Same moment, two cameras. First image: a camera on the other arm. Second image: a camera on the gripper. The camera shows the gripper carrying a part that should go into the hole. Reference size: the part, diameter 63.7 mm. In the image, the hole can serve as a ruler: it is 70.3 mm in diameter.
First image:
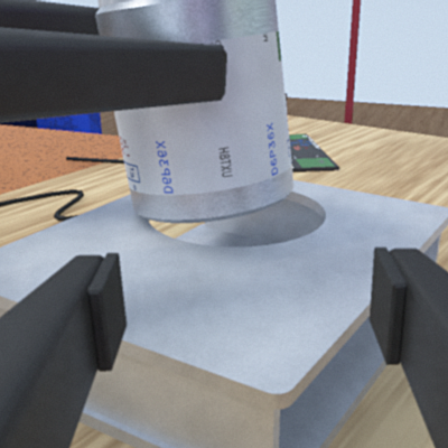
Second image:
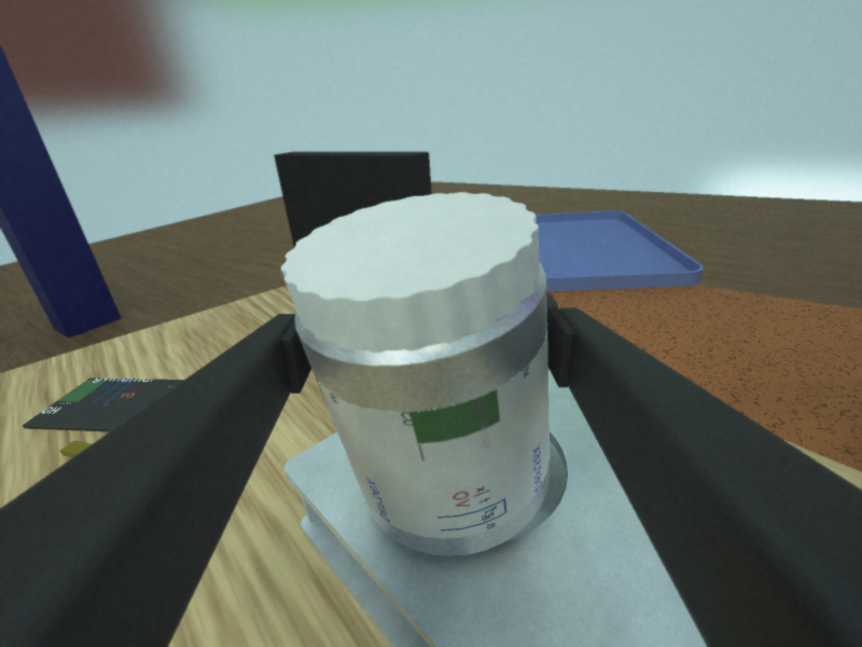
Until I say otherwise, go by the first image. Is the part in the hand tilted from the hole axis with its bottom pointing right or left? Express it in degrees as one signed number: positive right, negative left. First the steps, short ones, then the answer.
Bottom at [214, 199]
50 mm back along its center line: [195, 68]
If it were straight, that would be at [211, 68]
The difference has a component of 16.5 px left
At about 2.74 px/mm, that's 16.5 / 2.74 = 6.0 mm
Its back end leans asin(6.0 / 50) = 7° that way, so its bottom points right
Answer: 7

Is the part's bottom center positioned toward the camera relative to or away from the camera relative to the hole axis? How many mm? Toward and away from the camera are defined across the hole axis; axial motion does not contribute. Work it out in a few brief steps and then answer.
The first image: bottom at [214, 199], hole at [237, 211]
The second image: bottom at [455, 467], hole at [468, 458]
Let g be the gap along the axis, d the offset away from the first image's camera, and s the offset to the right in the first image
s ≈ -9.0 mm
In the first image it looks 5.0 mm out along the axis: 0.94 g + 0.34 d + 0.01 s = 5.0
In the second image it looks -4.6 mm across the axis (right is positive): -0.98 d + 0.19 s = -4.6
Solving: g = 4.3 mm, d = 2.9 mm
Answer: 2.9 mm away

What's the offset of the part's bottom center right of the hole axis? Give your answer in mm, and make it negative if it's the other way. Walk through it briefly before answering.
Bottom at [214, 199], hole at [237, 211]
Gap along the axis ≈ 4.3 mm
Pushed straight in, it lands at [214, 209]
Its miss has a component of 22.6 px left
Scale that way ≈ 2.51 px/mm
Offset = 22.6 / 2.51 = 9.0 mm
Answer: -9.0

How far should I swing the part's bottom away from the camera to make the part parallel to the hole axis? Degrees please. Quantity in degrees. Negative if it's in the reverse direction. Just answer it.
4

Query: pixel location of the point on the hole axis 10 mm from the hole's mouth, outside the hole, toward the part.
[237, 187]

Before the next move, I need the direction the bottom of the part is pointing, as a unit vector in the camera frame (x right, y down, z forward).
[0.12, 0.92, 0.37]

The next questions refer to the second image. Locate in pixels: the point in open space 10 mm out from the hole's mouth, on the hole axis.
[467, 437]

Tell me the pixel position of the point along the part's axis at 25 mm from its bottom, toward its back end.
[444, 416]

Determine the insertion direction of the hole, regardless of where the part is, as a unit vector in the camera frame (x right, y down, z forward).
[0.07, 0.89, 0.46]

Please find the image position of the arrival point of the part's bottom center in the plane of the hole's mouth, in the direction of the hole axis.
[455, 476]

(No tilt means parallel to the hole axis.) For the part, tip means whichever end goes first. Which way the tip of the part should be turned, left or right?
It should be turned to the left.

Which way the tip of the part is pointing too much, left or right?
It points too much to the right.

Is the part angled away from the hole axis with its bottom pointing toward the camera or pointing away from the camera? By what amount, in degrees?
6° away

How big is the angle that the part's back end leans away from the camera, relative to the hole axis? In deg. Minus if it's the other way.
-6
